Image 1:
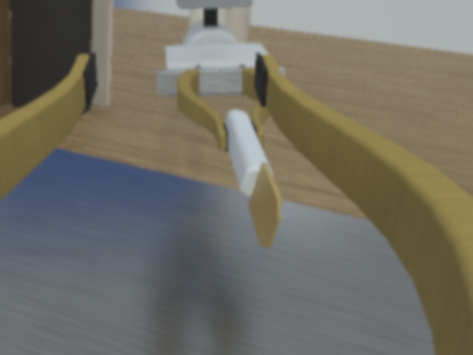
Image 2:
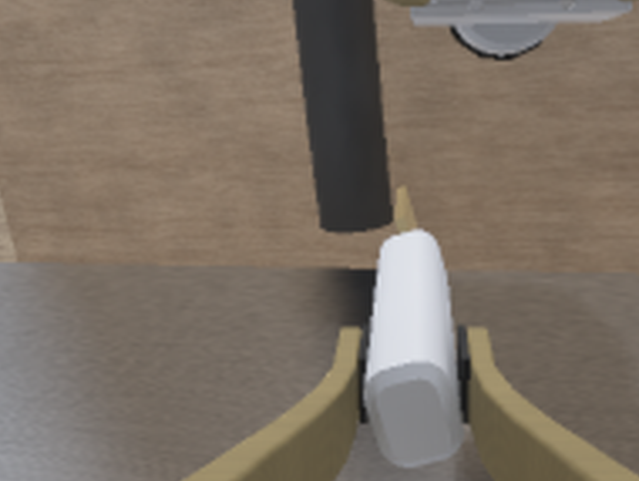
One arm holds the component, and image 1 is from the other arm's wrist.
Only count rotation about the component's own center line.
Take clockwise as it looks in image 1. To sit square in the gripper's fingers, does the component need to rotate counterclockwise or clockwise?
counterclockwise

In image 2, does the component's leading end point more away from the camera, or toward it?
away

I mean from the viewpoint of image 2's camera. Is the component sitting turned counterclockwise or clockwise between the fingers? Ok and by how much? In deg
counterclockwise, 16 degrees
